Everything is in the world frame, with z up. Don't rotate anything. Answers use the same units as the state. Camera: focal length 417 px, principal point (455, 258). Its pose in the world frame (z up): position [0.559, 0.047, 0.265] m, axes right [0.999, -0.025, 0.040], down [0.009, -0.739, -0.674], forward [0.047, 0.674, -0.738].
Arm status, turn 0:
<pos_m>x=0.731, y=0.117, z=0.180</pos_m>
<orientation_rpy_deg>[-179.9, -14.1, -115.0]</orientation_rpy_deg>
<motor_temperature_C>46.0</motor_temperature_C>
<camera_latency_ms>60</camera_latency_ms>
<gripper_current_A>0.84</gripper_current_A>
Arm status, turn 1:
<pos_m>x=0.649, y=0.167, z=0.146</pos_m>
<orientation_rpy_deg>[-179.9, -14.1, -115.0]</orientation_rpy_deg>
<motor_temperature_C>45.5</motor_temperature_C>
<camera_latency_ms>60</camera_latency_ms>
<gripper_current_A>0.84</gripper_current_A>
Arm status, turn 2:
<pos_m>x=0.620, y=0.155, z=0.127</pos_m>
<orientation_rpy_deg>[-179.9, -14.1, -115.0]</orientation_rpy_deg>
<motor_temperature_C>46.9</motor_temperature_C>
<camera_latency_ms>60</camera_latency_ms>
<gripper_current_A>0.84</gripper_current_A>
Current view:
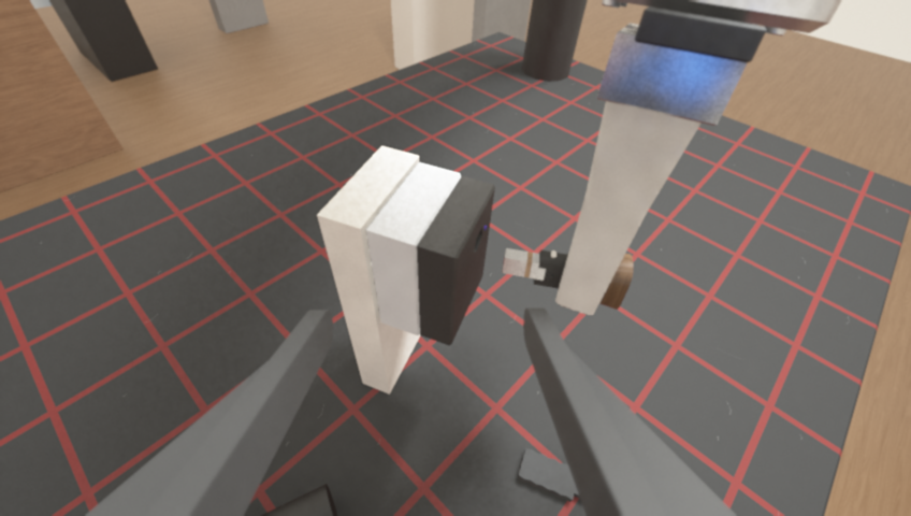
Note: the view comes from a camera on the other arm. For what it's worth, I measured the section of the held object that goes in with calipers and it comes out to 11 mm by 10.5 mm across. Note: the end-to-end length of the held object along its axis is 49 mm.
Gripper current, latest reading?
0.84 A
